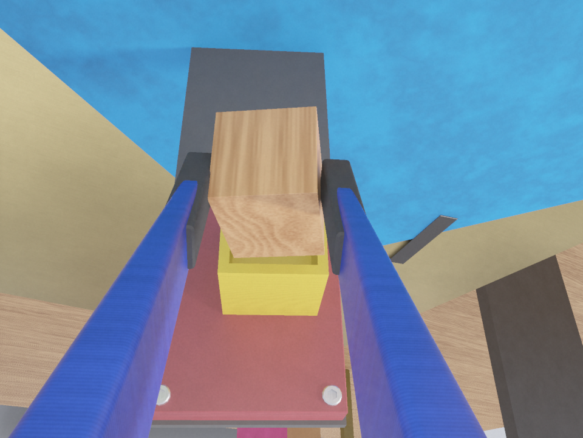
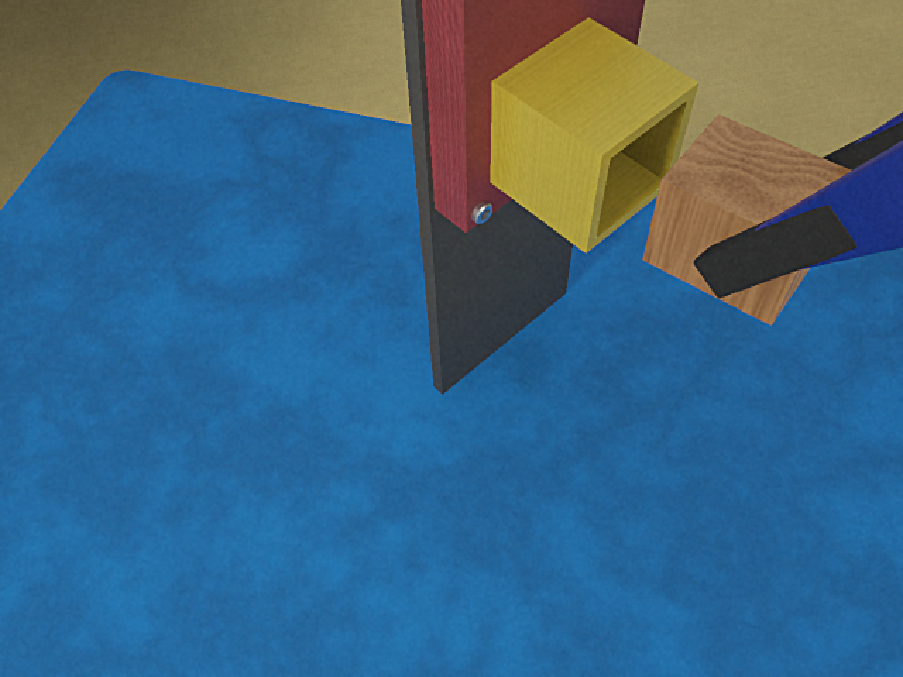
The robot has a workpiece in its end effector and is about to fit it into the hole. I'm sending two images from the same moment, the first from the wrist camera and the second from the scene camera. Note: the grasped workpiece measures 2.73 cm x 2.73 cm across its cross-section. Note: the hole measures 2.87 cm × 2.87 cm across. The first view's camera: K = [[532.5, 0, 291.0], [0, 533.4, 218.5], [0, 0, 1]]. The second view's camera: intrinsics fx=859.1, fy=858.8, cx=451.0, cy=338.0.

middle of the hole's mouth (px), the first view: [273, 225]
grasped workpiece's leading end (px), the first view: [280, 217]
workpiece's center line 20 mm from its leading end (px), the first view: [271, 181]
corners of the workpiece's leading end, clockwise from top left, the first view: [239, 182], [323, 178], [324, 255], [234, 258]
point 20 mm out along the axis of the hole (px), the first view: [276, 192]
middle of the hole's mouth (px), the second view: [640, 171]
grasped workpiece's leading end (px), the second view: [679, 188]
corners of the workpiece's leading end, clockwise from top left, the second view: [718, 114], [694, 196], [642, 260], [660, 179]
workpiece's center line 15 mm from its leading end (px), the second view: [735, 215]
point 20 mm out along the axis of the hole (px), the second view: [703, 213]
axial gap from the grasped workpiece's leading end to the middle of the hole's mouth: 1.27 cm
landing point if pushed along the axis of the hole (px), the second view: [639, 162]
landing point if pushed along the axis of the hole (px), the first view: [278, 236]
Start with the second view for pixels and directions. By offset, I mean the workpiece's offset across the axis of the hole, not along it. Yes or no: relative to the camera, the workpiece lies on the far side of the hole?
No
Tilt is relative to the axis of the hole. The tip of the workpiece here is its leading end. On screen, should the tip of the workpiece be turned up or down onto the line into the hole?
up
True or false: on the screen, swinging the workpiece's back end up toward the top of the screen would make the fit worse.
True
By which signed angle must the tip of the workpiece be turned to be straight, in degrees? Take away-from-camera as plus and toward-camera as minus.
+5°
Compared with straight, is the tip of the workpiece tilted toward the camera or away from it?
The tip is tilted 5° toward the camera.
